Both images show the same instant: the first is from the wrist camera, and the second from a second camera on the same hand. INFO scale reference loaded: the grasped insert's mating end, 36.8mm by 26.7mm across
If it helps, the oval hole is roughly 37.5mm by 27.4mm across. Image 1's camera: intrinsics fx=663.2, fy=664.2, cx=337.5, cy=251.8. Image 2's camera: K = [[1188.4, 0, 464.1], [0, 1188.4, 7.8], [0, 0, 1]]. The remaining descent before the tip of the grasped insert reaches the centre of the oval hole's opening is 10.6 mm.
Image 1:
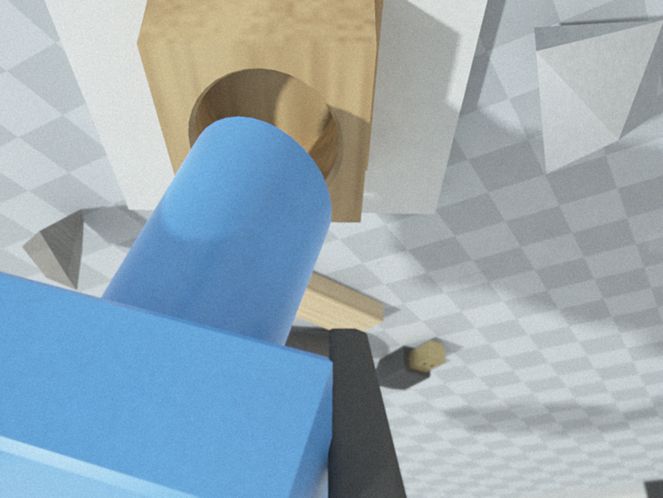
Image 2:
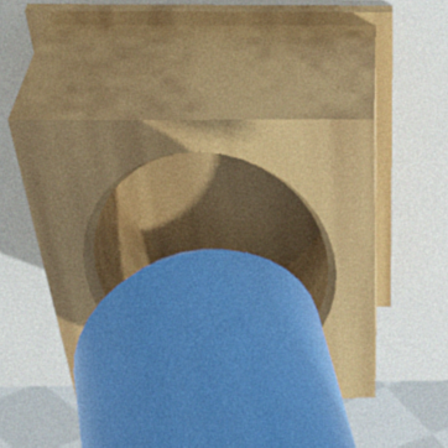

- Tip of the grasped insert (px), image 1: [263, 191]
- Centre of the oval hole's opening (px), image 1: [267, 147]
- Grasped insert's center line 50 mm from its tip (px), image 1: [139, 446]
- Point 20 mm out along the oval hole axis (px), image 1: [260, 234]
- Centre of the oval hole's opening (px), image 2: [211, 274]
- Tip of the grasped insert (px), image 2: [200, 348]
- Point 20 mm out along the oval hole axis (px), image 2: [188, 421]
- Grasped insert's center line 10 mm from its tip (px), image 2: [215, 427]
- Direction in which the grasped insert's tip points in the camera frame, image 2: [-0.32, -0.63, 0.71]
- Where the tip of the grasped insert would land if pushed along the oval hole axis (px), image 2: [211, 274]
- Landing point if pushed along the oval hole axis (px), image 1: [266, 147]

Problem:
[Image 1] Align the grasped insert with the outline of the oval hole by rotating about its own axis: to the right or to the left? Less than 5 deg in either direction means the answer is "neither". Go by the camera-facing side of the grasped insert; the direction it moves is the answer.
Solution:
neither

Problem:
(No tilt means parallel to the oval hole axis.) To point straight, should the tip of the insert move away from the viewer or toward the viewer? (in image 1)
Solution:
toward

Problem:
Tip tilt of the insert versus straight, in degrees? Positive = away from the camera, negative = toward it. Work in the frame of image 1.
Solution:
+3°

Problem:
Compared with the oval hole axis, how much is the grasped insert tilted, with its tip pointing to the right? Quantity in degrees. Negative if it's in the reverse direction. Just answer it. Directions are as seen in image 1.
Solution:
17

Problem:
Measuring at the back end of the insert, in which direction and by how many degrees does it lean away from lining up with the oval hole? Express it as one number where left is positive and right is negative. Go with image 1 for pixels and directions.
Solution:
+17°

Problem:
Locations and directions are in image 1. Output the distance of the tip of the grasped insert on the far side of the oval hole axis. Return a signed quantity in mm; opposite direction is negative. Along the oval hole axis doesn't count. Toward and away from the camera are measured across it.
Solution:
-0.1
